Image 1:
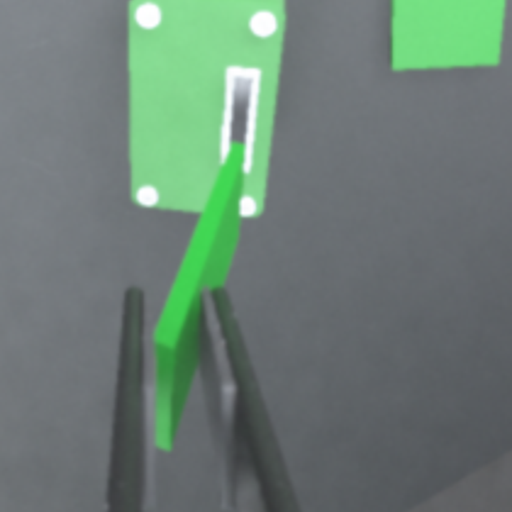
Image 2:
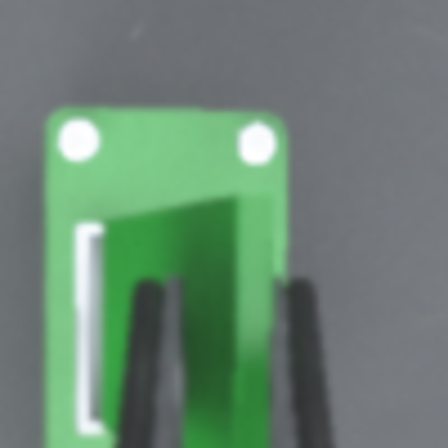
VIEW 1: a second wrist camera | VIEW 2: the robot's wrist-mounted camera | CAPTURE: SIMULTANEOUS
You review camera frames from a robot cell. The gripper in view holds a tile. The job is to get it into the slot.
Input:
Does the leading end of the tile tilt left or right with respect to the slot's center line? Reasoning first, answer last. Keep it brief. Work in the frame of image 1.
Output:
Leading end at (234, 191)
50 mm back along its center line: (177, 352)
If it were straight, that would be at (224, 365)
The difference has a component of 47.7 px left
At about 5.1 px/mm, that's 47.7 / 5.1 = 9.4 mm
Its rear end leans asin(9.4 / 50) = 11° that way, so its leading end points right
Final answer: right
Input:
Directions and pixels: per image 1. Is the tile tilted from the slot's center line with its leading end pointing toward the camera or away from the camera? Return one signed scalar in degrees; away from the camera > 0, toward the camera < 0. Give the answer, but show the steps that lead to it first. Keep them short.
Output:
If it were straight, the tile would be seen about 42° from end-on
It's seen about 42° from end-on
Its rear end leans 42 - 42 = 0°
Final answer: 0
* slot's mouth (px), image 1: (239, 123)
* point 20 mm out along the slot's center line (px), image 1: (236, 168)
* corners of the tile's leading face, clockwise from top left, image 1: (231, 141), (247, 144), (238, 238), (223, 234)
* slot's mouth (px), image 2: (103, 328)
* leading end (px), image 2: (113, 325)
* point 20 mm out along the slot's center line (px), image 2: (110, 330)
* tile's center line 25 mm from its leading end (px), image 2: (160, 331)
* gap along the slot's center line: 28.0 mm
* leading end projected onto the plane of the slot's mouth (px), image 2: (103, 322)
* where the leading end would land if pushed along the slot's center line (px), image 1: (238, 126)
